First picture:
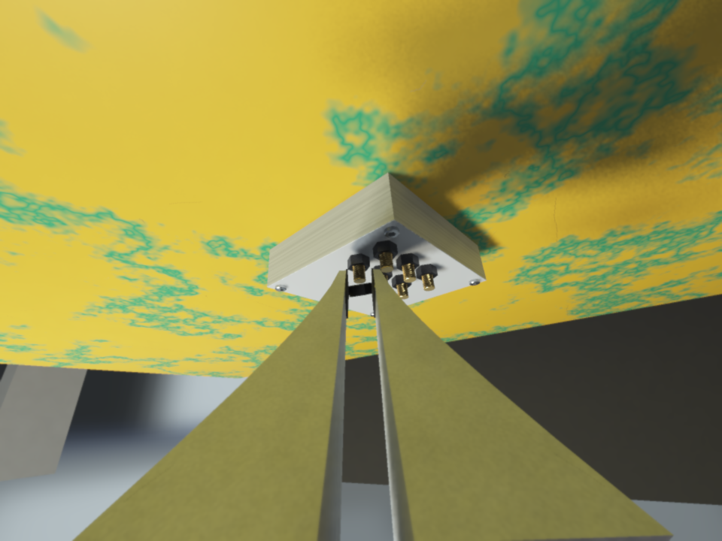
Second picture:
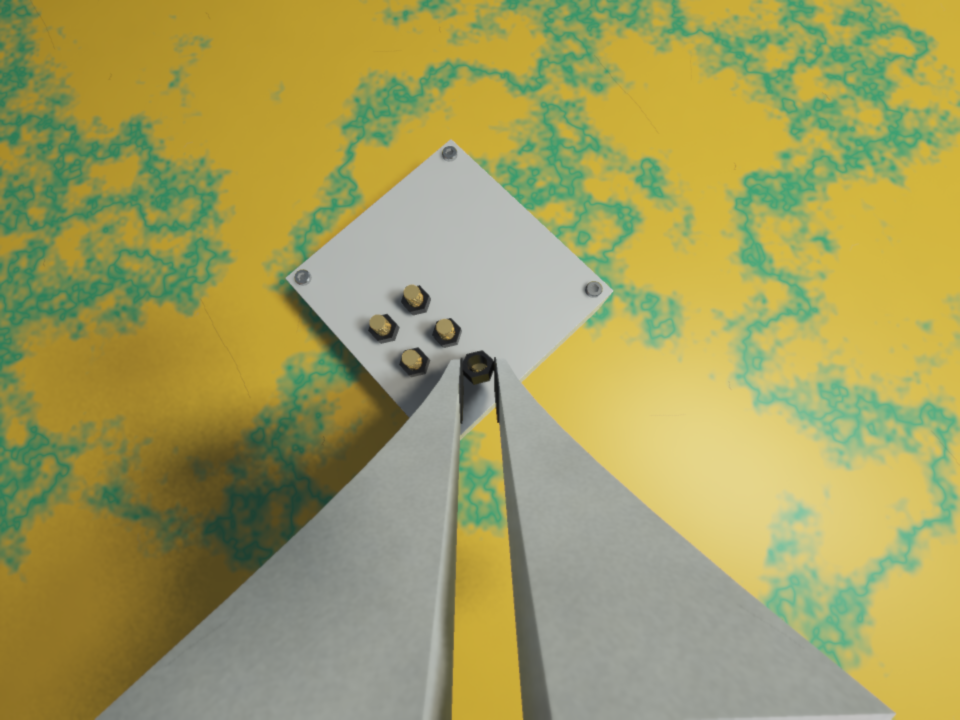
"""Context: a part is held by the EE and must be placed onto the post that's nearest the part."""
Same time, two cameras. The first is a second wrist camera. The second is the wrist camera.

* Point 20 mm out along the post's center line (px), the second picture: (476, 350)

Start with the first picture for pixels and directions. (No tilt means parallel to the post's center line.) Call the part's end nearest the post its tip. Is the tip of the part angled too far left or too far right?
Too far left

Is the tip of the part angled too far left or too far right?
Too far left

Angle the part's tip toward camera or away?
away

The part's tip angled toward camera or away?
toward
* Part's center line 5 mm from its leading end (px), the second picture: (477, 363)
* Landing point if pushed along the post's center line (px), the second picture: (479, 373)
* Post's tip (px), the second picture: (478, 362)
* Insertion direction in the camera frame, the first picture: [-0.06, -0.90, 0.43]
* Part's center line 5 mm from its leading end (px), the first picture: (361, 295)
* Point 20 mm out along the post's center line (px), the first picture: (362, 322)
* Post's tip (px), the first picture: (359, 281)
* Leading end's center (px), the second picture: (479, 371)

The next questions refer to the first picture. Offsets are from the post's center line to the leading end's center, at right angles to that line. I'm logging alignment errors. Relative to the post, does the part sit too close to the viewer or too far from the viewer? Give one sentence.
It sits too close to the viewer.

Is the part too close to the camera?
Yes.
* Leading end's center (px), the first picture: (359, 284)
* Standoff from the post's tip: 3 mm
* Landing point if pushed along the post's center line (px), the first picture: (359, 278)

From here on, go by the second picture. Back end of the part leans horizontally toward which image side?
Left

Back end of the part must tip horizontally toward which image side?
Right
